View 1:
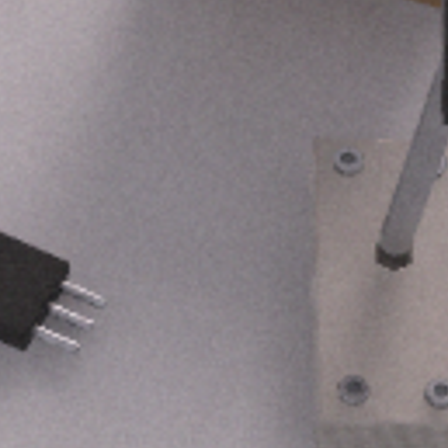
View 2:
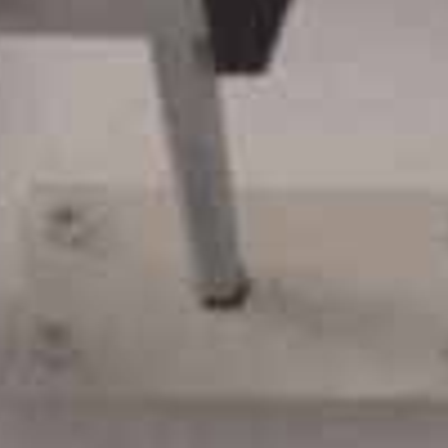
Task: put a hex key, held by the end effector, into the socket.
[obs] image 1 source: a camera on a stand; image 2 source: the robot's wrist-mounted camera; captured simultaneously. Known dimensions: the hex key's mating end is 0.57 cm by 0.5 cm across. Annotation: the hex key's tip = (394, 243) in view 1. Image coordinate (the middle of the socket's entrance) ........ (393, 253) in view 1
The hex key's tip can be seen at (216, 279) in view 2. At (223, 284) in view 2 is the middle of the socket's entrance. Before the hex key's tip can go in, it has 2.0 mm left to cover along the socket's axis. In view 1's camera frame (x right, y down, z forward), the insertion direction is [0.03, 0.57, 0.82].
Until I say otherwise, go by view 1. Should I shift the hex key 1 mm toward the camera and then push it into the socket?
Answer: Not yet. Tilt the hex key's back end 6° left, pivoting on its lower end. Then make that move, and slide it straight in.

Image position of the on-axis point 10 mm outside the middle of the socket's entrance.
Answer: (399, 220)

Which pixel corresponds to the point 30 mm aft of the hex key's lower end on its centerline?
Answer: (430, 141)

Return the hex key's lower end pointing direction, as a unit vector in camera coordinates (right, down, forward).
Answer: [-0.07, 0.57, 0.82]

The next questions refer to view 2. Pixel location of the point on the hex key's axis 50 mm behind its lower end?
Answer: (180, 30)

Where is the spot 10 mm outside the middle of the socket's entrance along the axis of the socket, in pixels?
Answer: (217, 253)

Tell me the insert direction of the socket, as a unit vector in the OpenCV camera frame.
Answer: [-0.01, 0.41, 0.91]

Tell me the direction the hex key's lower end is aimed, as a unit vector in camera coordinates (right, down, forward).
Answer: [-0.01, 0.50, 0.87]

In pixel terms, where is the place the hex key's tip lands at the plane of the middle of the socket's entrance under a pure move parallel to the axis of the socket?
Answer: (217, 285)

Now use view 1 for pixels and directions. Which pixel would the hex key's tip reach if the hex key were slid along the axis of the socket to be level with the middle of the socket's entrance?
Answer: (392, 250)
